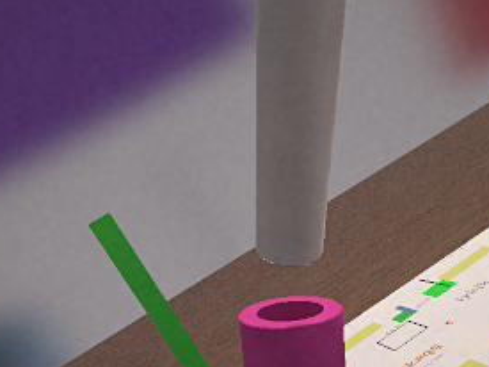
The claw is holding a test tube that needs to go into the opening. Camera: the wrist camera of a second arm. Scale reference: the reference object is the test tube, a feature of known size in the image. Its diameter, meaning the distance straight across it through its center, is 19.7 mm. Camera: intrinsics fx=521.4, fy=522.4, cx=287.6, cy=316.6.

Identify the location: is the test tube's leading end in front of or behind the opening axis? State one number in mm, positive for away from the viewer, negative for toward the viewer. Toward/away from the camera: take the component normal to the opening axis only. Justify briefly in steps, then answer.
Tip at [289, 251], opening at [290, 310]
Gap along the axis ≈ 20.9 mm
Pushed straight in, it lands at [294, 319]
Its miss has a component of 8.8 px toward the viewer
Scale that way ≈ 0.96 px/mm
Offset = 8.8 / 0.96 = 9.2 mm
Answer: -9.2
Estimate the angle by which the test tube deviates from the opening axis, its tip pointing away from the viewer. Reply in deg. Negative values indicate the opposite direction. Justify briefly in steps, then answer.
If it were straight, the test tube would be seen about 79° from end-on
It's seen about 60° from end-on
Its tail end leans 79 - 60 = 19° toward the viewer, so its tip points away from the viewer
Answer: 19
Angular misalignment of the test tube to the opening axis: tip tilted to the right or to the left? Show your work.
Tip at [289, 251]
50 mm back along its center line: [298, 64]
If it were straight, that would be at [273, 63]
The difference has a component of 23.0 px to the right
At about 4.01 px/mm, that's 23.0 / 4.01 = 5.7 mm
Its tail end leans asin(5.7 / 50) = 7° that way, so its tip points to the left
Answer: left
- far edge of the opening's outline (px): [289, 301]
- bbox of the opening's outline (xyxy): [256, 300, 324, 321]
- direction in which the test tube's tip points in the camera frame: [-0.04, 0.80, 0.60]
